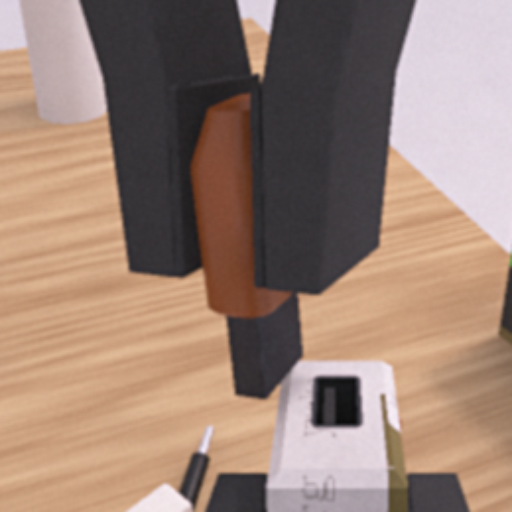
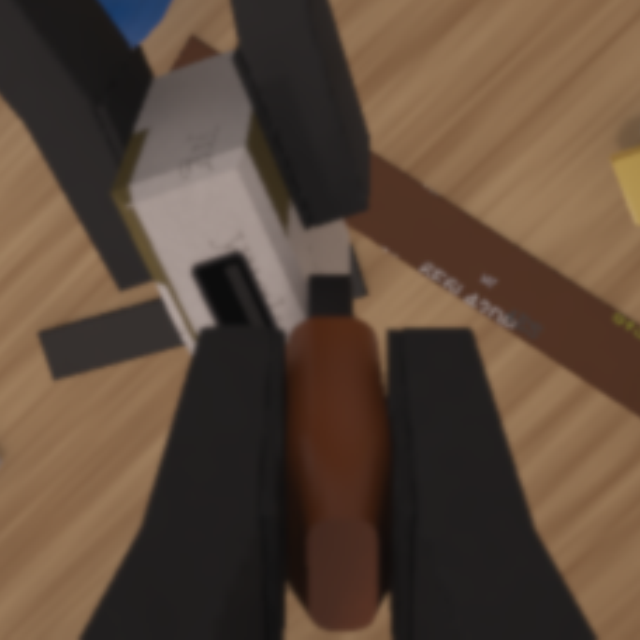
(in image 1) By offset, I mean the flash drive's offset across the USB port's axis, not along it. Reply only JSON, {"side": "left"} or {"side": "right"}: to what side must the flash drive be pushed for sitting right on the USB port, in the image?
{"side": "right"}
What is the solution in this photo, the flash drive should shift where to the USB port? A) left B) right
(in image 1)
B
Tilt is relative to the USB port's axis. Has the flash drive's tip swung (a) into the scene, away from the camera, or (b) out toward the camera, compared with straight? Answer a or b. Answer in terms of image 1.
a
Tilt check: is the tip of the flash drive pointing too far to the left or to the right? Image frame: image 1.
right
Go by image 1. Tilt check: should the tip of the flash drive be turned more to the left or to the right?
left
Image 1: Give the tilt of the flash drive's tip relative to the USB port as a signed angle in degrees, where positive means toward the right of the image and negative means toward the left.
+4°
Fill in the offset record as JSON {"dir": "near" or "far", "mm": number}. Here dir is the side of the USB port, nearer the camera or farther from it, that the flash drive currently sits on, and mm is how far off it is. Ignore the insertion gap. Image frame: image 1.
{"dir": "far", "mm": 4.4}
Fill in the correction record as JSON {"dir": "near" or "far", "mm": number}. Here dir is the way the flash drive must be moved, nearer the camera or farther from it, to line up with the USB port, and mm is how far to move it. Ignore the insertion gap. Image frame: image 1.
{"dir": "near", "mm": 4.4}
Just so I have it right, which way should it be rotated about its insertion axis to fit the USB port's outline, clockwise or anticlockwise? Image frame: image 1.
Anticlockwise
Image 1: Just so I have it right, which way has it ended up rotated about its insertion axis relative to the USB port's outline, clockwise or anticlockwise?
Clockwise
